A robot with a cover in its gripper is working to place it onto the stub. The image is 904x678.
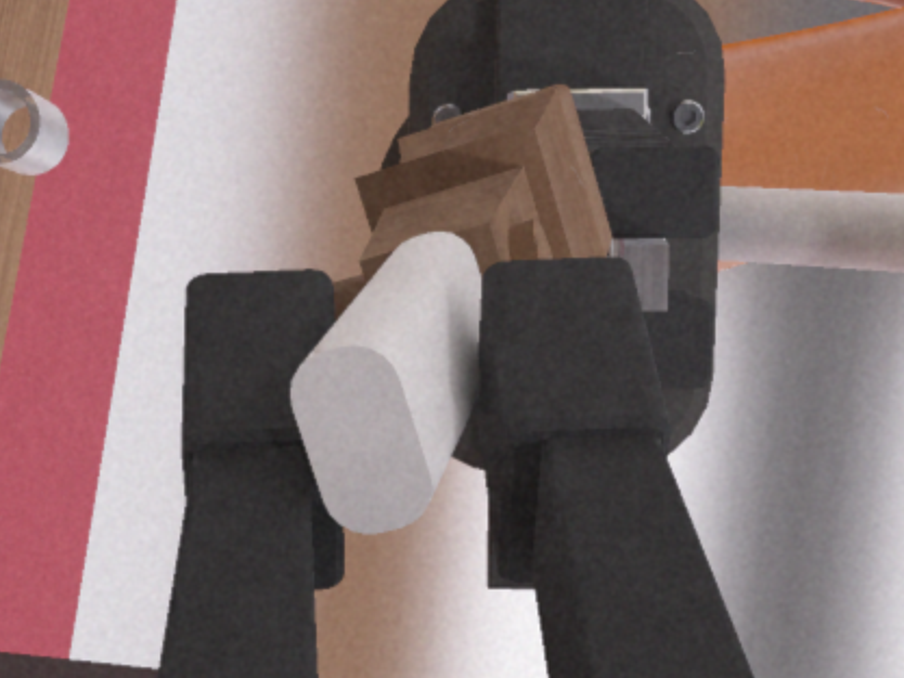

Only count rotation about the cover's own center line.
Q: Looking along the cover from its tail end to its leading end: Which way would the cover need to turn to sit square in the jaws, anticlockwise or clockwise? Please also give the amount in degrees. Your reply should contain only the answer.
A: Clockwise, 17°
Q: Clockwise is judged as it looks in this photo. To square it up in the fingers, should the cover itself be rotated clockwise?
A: Yes
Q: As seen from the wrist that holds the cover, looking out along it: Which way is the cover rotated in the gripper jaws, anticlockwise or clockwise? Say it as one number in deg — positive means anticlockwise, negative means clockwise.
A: +17
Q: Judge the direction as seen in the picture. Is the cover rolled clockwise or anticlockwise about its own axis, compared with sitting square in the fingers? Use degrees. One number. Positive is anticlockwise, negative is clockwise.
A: +17
